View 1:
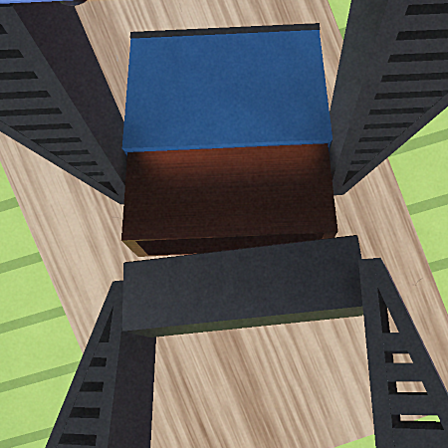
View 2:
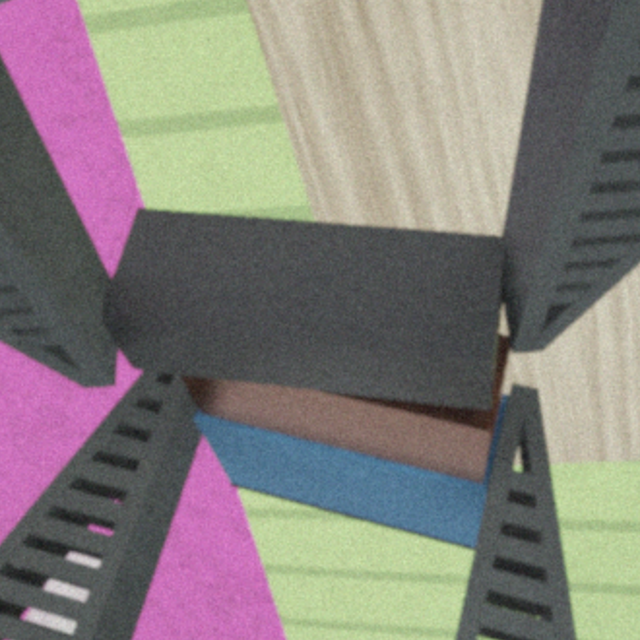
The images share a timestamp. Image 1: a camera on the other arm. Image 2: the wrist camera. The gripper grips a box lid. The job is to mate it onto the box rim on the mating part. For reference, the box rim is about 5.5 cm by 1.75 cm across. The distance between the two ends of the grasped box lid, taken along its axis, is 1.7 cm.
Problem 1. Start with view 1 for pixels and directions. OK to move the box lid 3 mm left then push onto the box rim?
Not yet. Tilt the box lid's back end 3° left, pivoting on its leading end. Turn it 6° clockwise, as seen from its back end. Then make that move, and slide it straight on.

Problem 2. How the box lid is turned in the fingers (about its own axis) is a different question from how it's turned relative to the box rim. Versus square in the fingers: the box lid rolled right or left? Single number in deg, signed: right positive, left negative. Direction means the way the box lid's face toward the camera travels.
14
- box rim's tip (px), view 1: [231, 244]
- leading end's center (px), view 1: [243, 258]
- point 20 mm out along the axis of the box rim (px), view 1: [233, 321]
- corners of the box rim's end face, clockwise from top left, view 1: [121, 240], [338, 231], [328, 248], [138, 256]
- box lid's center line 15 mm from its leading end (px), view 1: [248, 316]
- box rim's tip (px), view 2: [339, 346]
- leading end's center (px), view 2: [317, 332]
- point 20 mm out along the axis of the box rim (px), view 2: [327, 284]
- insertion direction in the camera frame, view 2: [0.07, 0.49, 0.87]
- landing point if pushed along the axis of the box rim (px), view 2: [320, 343]
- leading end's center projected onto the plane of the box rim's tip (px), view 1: [243, 244]
